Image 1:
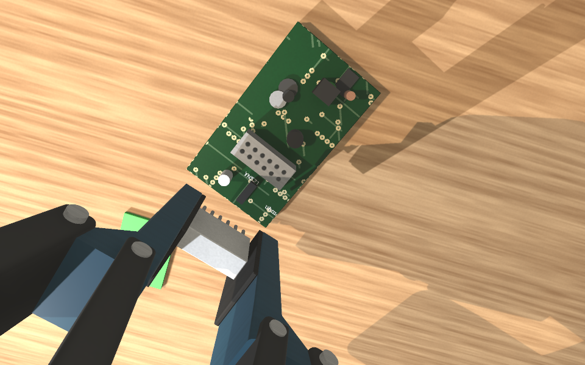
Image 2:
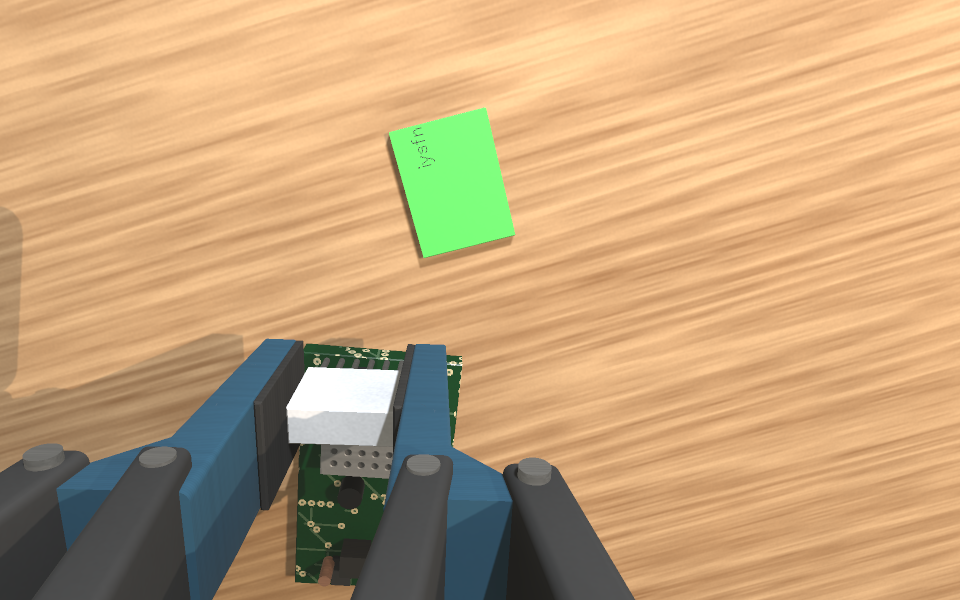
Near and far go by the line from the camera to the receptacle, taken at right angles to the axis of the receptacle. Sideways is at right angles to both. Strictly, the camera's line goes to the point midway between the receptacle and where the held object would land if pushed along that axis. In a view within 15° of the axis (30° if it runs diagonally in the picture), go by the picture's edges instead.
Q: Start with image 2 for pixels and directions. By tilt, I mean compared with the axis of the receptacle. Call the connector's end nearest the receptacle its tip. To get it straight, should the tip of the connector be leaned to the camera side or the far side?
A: Lean it 3° to the far side.

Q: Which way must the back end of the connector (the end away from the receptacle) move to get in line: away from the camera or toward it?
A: Toward it

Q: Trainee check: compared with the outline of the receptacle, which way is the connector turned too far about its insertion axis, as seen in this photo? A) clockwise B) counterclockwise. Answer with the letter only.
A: B

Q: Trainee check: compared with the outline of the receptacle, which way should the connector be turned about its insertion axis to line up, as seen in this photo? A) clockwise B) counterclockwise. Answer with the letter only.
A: A

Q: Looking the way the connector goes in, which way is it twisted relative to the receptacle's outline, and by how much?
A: Counterclockwise, 4°

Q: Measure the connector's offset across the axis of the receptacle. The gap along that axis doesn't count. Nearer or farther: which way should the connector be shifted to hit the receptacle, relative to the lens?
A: Farther

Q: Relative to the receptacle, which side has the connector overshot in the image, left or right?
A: Left

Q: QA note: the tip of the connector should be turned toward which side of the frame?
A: Left
